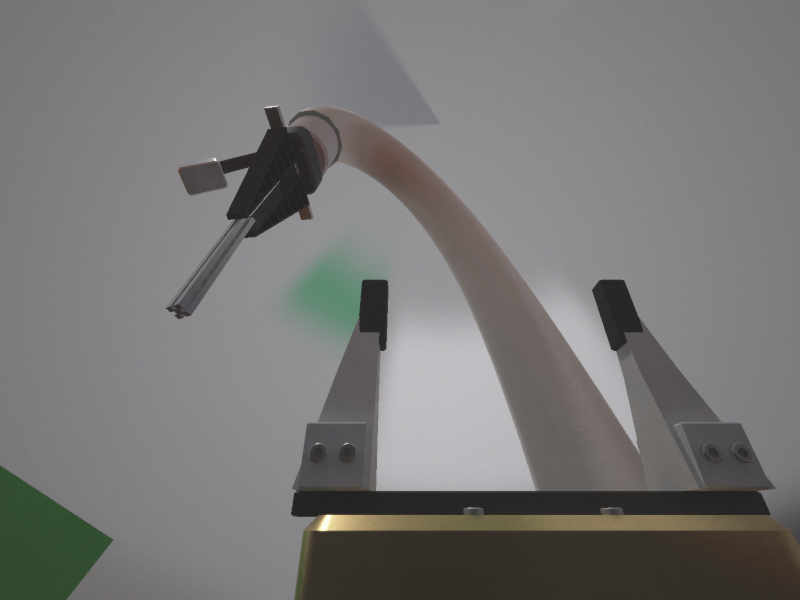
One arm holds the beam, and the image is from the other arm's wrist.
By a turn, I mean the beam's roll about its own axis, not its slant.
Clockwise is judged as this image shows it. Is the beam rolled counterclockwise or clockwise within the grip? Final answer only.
Counterclockwise
